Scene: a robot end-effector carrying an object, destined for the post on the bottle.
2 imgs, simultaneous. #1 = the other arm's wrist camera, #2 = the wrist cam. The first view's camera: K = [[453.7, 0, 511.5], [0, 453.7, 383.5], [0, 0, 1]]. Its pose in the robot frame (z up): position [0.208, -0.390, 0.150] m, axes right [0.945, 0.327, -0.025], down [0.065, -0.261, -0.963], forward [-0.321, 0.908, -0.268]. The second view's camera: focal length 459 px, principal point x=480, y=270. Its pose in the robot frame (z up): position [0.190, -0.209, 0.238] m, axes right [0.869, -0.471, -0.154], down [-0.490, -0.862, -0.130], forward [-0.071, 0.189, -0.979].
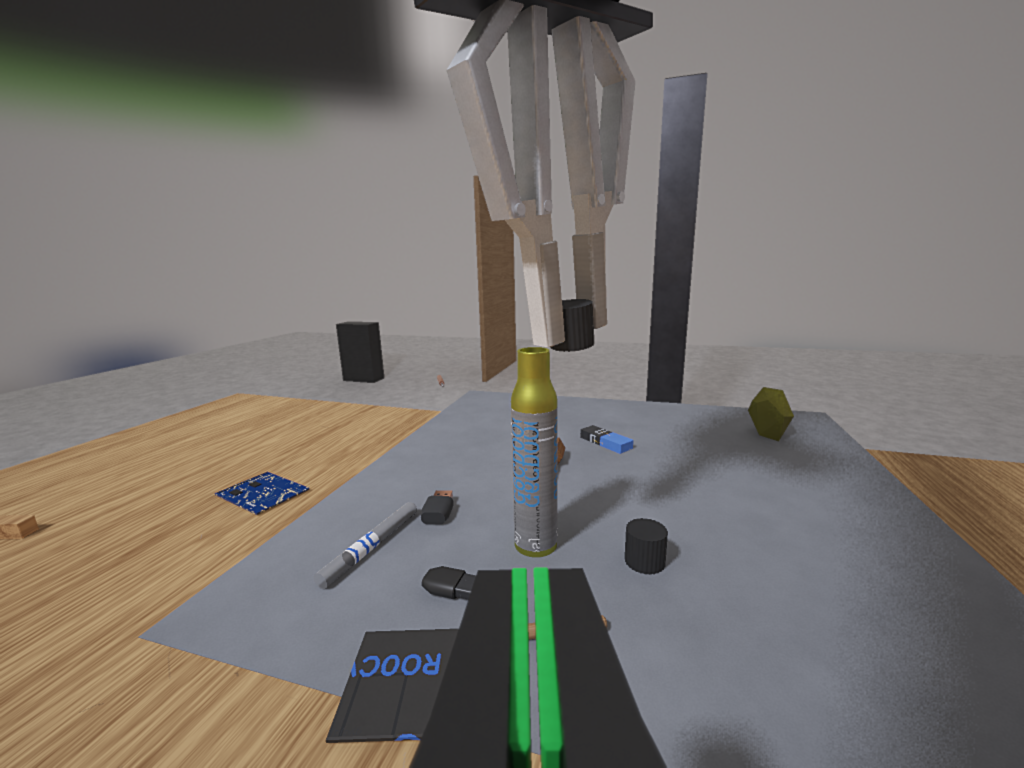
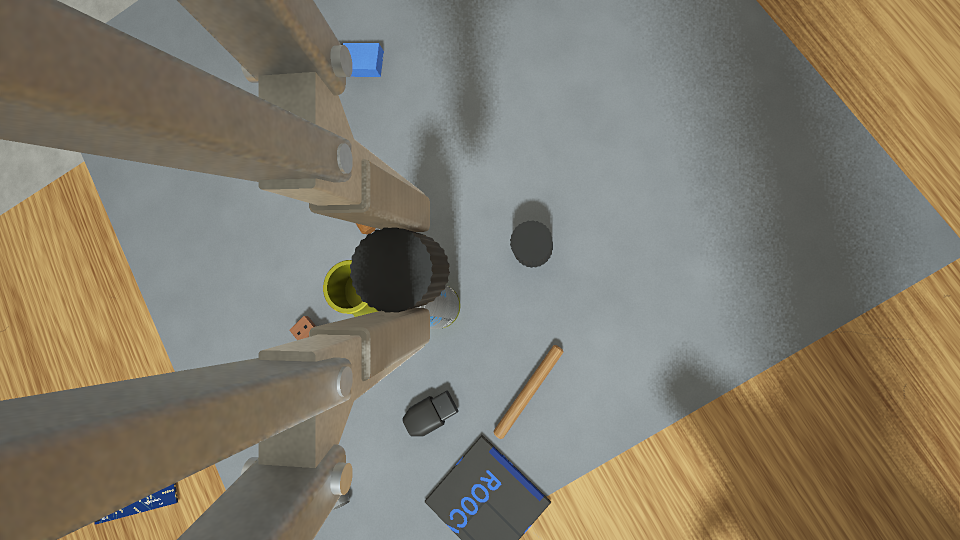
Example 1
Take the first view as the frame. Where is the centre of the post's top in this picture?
x=533, y=349

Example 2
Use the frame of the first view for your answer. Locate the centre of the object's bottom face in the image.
x=572, y=344

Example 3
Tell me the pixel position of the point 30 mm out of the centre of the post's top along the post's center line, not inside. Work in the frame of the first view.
x=532, y=291

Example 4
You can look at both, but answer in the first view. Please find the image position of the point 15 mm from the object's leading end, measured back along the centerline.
x=570, y=314

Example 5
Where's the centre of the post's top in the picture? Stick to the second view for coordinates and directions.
x=347, y=286

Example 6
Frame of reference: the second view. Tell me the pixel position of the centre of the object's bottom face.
x=413, y=269

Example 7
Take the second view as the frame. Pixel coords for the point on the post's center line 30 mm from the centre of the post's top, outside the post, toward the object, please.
x=295, y=274

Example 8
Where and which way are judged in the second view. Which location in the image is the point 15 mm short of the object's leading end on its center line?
x=397, y=269

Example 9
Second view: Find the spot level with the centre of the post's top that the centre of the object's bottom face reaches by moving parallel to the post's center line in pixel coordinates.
x=418, y=272

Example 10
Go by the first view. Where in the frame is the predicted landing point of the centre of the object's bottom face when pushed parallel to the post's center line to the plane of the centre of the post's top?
x=572, y=354

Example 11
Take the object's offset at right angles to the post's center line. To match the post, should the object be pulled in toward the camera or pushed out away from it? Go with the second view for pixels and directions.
Pushed out

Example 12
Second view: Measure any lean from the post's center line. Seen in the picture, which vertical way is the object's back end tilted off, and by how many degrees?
Down, 7°

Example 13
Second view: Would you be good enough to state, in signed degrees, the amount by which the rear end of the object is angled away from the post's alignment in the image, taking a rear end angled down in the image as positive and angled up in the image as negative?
+7°

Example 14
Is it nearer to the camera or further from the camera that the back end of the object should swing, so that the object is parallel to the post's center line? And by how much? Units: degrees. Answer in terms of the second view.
3° further

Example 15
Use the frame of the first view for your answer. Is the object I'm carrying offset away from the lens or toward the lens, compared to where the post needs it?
It's offset toward the lens.

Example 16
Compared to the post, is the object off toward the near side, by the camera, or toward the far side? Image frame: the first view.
Toward the near side, 12.3 mm.
